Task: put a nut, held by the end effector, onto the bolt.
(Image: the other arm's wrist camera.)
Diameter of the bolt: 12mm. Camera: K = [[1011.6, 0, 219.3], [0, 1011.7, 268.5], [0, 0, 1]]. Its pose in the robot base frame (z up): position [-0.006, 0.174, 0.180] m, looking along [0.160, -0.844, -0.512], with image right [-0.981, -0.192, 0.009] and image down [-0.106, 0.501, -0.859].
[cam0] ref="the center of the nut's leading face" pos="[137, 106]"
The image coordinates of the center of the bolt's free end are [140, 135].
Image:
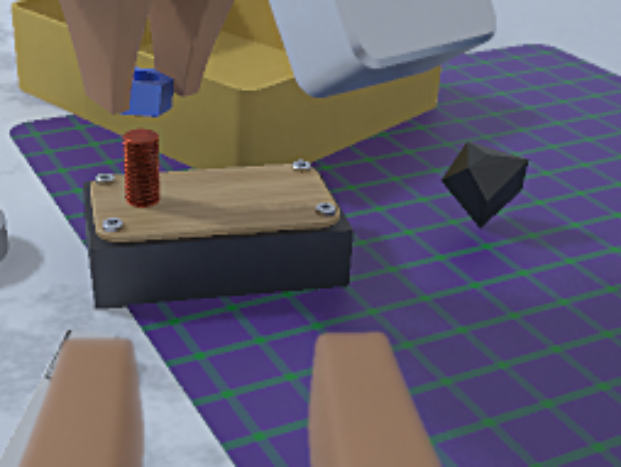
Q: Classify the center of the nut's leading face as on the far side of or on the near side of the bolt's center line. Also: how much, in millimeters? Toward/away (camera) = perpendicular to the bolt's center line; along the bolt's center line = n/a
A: 0.6 mm to the far side
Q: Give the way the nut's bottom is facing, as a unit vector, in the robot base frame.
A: [0.10, 0.11, -0.99]
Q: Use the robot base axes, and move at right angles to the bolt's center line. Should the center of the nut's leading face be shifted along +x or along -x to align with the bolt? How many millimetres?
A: 0.9 mm -x
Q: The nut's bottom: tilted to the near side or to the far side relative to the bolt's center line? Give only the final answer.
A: Near side
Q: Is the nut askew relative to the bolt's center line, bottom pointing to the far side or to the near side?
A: Near side
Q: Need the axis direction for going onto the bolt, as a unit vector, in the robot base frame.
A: [0.00, 0.00, -1.00]
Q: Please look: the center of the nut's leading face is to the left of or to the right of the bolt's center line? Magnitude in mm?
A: 0.8 mm left
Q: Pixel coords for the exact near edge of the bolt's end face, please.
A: [141, 142]
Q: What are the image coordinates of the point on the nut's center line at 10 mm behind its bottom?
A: [140, 76]
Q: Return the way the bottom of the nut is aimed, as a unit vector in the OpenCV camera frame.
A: [-0.13, 0.90, 0.43]
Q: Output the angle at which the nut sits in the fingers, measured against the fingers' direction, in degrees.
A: 10
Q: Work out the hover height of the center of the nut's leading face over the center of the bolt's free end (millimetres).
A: 9.6
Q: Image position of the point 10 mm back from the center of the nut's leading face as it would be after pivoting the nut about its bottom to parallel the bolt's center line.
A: [136, 77]
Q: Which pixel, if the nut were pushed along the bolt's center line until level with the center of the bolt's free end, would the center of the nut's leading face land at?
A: [138, 134]
